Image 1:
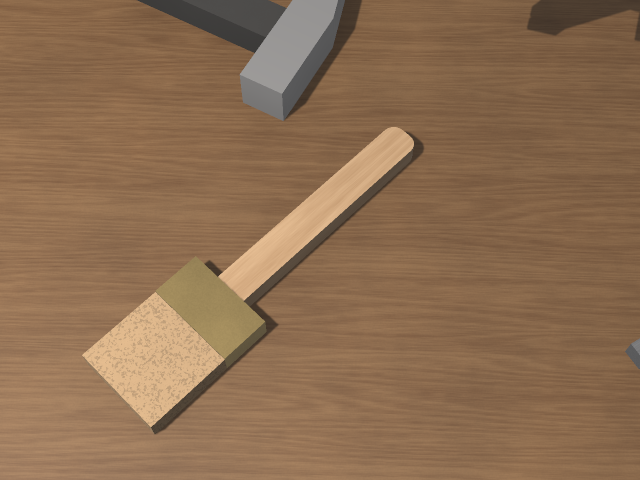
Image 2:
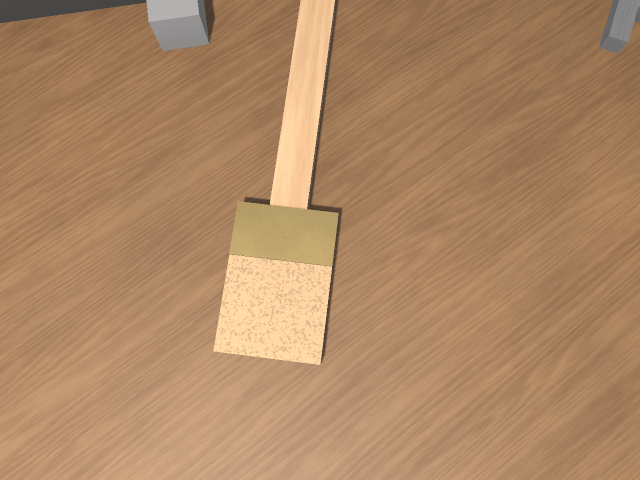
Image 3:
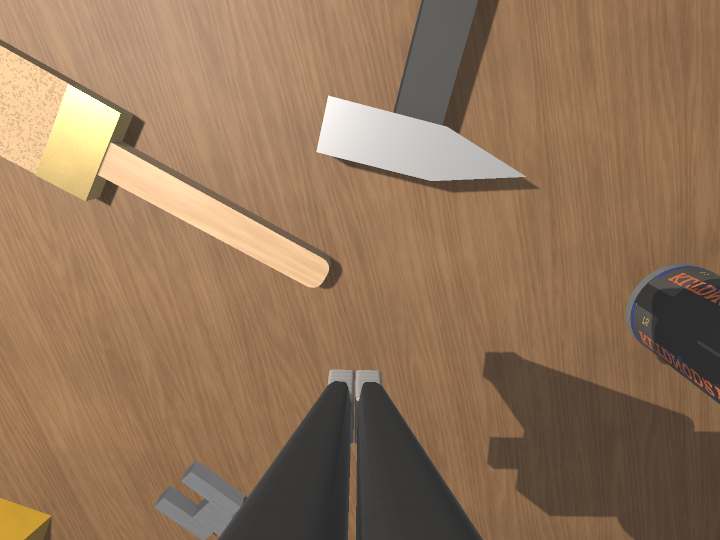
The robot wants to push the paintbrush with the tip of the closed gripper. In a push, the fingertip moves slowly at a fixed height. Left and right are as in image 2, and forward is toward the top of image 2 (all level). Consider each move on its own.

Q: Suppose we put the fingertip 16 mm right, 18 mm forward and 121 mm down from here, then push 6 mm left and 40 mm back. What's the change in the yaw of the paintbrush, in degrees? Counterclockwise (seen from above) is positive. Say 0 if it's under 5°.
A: 0

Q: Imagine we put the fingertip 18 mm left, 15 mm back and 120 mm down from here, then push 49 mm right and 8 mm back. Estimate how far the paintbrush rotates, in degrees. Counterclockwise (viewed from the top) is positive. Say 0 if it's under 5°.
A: -16

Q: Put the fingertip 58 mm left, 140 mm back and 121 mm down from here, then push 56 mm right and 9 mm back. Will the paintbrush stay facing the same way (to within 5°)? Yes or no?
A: No

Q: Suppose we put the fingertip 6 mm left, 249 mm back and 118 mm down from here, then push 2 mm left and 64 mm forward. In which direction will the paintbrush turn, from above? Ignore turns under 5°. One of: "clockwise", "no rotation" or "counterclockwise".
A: no rotation

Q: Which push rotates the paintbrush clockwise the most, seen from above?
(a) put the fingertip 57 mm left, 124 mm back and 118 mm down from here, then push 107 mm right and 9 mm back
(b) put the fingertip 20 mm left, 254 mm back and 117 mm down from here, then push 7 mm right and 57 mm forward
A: (a)

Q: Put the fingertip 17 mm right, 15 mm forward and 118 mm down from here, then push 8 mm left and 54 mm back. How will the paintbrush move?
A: It slides along with almost no turn.

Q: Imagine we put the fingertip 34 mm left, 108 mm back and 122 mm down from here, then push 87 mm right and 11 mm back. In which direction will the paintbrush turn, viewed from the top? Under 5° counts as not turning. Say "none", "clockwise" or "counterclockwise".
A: clockwise
